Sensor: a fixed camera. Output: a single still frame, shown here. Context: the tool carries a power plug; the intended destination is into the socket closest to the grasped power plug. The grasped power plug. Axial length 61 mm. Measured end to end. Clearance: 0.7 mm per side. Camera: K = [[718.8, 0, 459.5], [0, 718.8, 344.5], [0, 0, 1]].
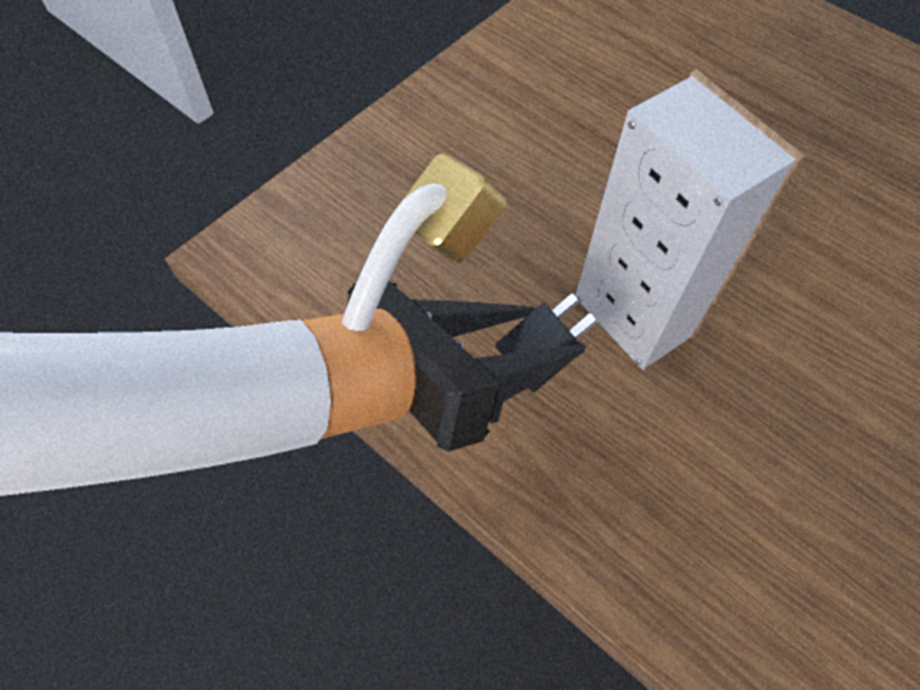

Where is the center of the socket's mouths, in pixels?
(634,275)
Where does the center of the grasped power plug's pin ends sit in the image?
(585,307)
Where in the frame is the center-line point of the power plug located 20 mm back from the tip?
(561,327)
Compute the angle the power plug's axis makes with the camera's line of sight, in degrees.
89
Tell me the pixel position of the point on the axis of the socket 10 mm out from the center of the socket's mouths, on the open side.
(622,282)
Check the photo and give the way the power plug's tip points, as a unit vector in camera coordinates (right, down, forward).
[0.75, -0.65, -0.14]
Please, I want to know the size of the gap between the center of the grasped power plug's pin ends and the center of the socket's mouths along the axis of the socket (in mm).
41.0
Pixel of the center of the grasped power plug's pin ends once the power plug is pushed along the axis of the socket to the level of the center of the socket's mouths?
(632,277)
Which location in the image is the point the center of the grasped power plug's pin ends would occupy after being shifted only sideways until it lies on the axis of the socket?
(586,305)
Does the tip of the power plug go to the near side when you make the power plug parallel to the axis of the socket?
No
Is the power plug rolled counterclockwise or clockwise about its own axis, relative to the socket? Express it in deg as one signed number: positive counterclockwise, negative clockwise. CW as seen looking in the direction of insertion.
19
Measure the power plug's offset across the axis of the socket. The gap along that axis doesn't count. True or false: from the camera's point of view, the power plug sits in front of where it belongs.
False
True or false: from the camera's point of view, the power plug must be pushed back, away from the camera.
False
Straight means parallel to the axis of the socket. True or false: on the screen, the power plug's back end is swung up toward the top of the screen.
False
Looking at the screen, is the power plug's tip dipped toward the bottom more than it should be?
No
